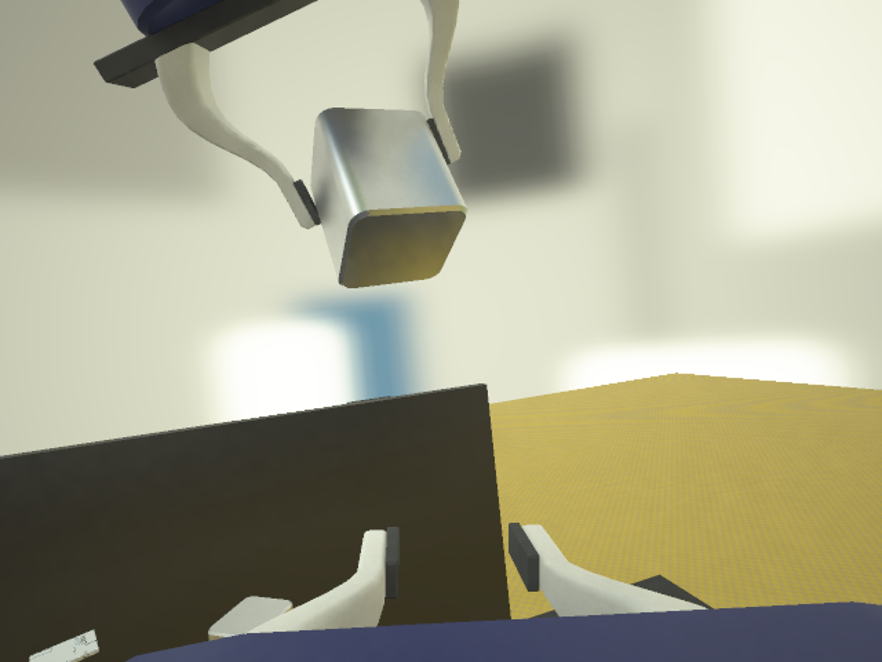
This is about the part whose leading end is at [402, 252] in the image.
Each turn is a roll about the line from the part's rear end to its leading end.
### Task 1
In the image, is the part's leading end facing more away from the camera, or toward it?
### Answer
toward

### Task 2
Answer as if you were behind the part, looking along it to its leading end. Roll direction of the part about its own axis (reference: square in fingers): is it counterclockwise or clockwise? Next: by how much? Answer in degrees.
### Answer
counterclockwise, 29 deg

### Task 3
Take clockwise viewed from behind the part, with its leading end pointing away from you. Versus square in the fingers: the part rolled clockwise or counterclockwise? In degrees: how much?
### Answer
counterclockwise, 29 deg

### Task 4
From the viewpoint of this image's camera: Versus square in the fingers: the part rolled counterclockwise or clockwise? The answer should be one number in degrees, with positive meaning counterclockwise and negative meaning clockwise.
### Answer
-29

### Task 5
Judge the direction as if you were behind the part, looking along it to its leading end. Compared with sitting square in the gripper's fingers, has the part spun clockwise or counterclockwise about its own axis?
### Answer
counterclockwise
